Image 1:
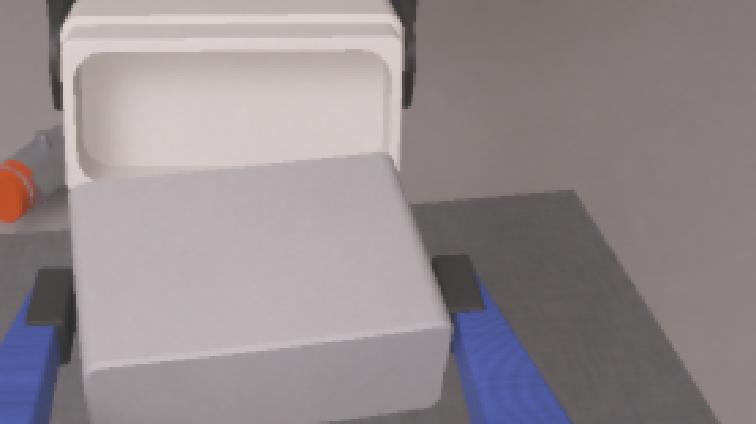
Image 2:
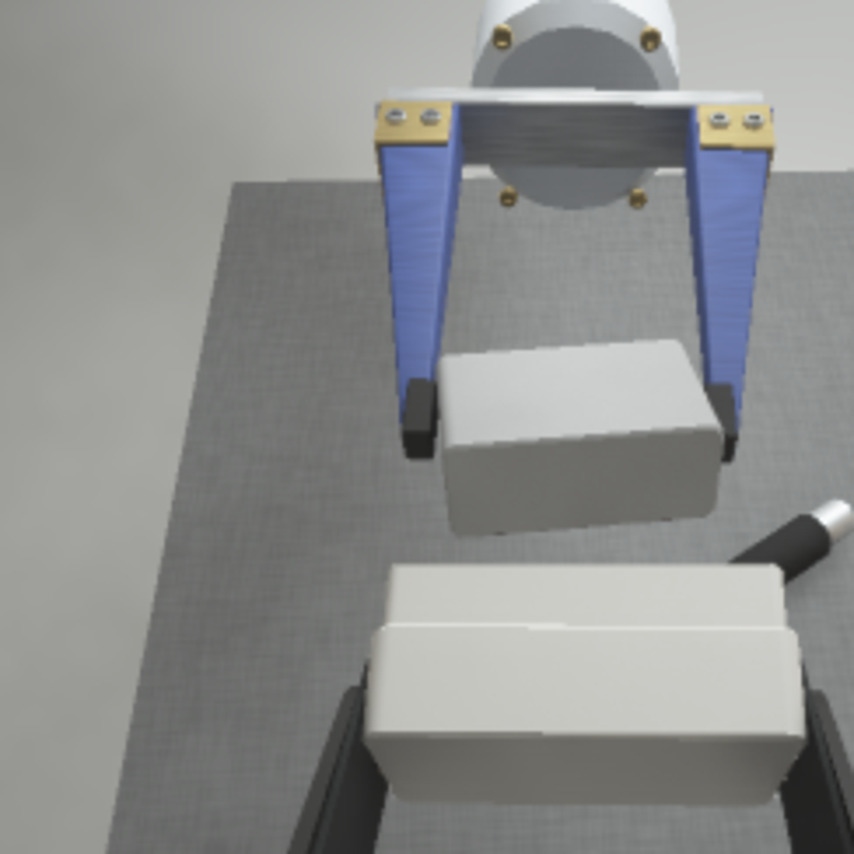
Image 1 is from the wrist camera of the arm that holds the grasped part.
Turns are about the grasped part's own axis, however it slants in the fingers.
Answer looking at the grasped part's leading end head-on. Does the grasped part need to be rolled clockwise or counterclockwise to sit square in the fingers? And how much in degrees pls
clockwise, 1.6°
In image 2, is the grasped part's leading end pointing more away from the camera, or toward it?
toward
